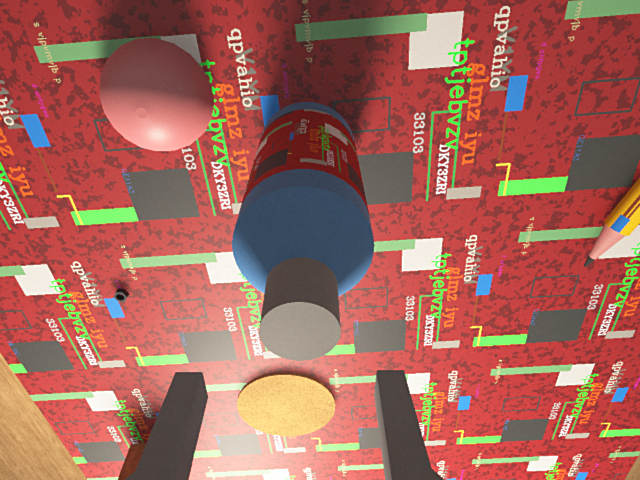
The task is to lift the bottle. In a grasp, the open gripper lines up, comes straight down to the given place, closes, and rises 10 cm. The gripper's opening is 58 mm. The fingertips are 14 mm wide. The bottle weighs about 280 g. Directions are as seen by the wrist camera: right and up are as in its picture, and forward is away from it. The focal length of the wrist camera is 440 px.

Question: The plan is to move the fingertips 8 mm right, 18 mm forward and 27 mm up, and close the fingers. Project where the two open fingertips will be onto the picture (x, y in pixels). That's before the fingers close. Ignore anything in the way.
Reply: (238, 298) and (390, 297)

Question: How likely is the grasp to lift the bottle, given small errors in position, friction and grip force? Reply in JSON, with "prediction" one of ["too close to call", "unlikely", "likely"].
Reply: {"prediction": "likely"}
